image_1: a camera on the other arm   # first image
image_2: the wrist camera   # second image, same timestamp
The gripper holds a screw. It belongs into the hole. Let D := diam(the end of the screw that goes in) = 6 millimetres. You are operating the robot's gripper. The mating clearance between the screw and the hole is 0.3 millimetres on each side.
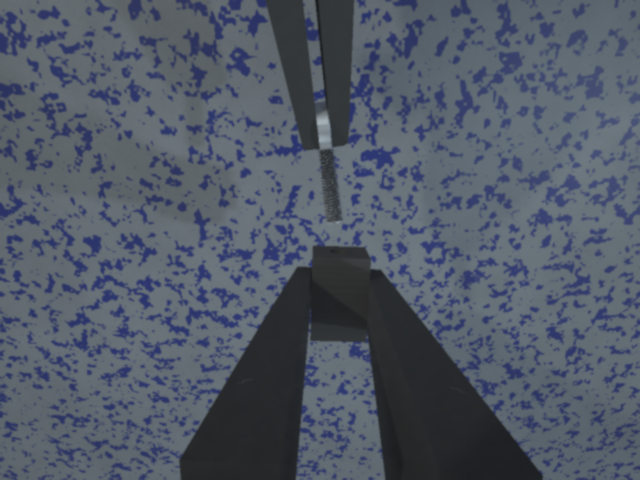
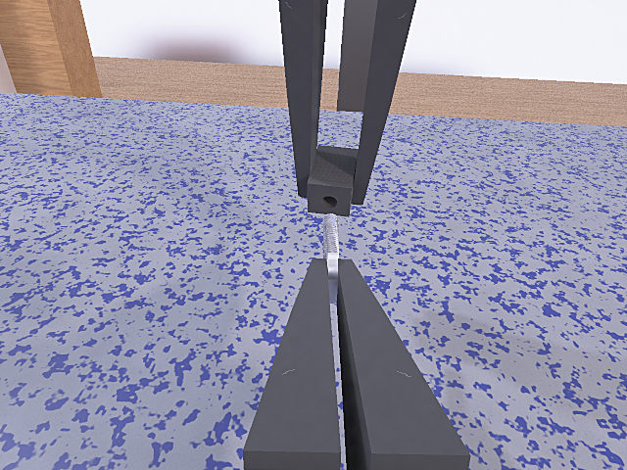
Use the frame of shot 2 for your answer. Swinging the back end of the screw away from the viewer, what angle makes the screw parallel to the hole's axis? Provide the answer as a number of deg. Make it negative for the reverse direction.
+1
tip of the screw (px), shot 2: x=330, y=218
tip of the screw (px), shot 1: x=334, y=221
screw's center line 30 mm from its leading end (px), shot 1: x=323, y=127
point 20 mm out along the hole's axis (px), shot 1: x=341, y=190
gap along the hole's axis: 9.8 mm
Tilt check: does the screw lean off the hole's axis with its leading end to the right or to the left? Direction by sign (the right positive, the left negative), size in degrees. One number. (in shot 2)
-9
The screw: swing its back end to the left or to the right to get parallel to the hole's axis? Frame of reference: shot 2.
left
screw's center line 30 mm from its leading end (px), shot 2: x=331, y=277
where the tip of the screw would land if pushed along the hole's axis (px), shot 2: x=334, y=202
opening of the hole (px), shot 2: x=329, y=202
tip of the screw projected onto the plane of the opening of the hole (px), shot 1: x=333, y=251
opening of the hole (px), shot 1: x=339, y=251
